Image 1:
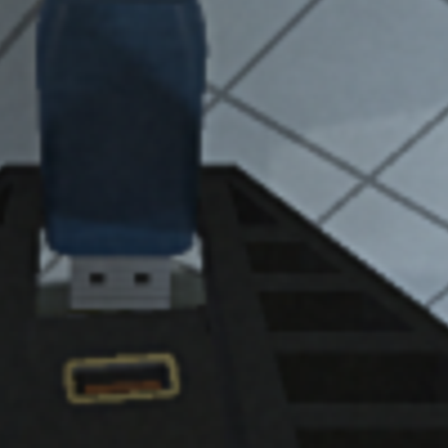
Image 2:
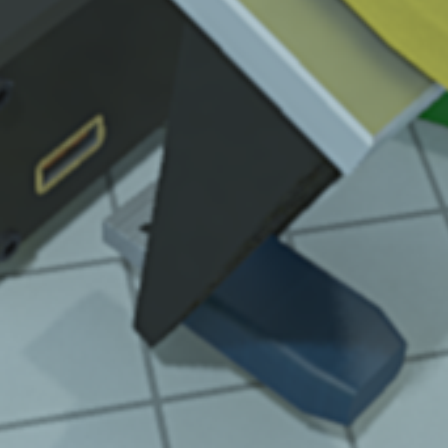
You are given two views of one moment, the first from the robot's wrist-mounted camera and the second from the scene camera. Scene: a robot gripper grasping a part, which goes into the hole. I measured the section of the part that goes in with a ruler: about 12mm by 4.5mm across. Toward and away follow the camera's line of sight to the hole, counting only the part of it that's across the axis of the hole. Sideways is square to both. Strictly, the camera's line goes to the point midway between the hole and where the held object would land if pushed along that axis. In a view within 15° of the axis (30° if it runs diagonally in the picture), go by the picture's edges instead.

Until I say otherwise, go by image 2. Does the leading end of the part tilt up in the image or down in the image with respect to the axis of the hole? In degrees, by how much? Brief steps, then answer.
Leading end at (128, 209)
30 mm back along its center line: (287, 320)
If it were straight, that would be at (287, 320)
The difference has a component of 0.0 px down in the image
At about 7.26 px/mm, that's 0.0 / 7.26 = 0.0 mm
Its tail end leans asin(0.0 / 30) = 0° that way
Answer: 0°
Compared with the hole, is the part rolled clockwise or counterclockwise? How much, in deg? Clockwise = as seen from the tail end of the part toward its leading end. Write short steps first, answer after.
Across its leading end, its midline runs from (101, 230) to (155, 188)
Matched to the hole, that would run from (100, 233) to (155, 185)
So it's rolled about 5° clockwise
Answer: clockwise, 5°
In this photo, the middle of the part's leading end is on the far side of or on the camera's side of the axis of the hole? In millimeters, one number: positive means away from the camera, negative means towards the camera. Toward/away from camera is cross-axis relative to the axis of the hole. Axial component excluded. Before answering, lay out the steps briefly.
Image 2: leading end at (128, 209), hole at (70, 154)
Image 1: leading end at (120, 297), hole at (121, 378)
Let g be the gap along the axis, d the offset away from image 2's camera, and s the offset downward in image 2
s ≈ 1.6 mm
In image 2 it looks 11.7 mm out along the axis: 0.89 g + 0.47 d = 11.7
In image 1 it looks -0.3 mm across the axis (right is positive): -0.61 d + 0.8 s = -0.3
Solving: g = 11.8 mm, d = 2.6 mm
Answer: 2.6
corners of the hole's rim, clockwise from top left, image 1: (71, 366), (167, 359), (172, 390), (74, 397)
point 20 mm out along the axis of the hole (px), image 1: (122, 269)
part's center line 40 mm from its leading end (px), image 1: (121, 29)
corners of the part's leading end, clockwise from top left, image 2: (101, 219), (156, 177), (154, 198), (100, 241)
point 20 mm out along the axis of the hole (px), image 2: (170, 224)
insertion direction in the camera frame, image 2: [-0.77, -0.44, 0.47]
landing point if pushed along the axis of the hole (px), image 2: (70, 168)
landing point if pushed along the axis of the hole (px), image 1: (119, 359)
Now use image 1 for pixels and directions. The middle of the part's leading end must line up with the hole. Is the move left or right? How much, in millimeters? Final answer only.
right, 0.3 mm
